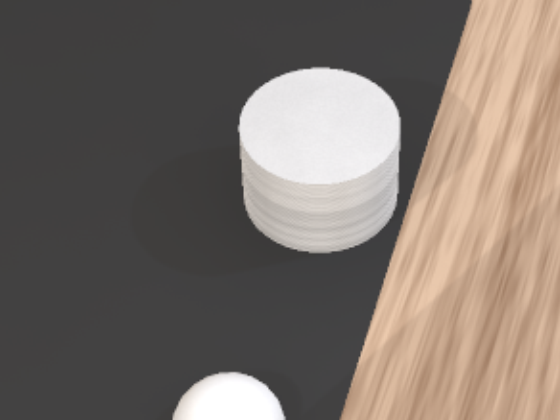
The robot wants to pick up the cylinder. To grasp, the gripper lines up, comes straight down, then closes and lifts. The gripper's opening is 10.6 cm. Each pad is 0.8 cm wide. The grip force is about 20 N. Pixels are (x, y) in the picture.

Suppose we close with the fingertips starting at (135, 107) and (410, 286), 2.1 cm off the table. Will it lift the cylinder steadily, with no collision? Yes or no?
No
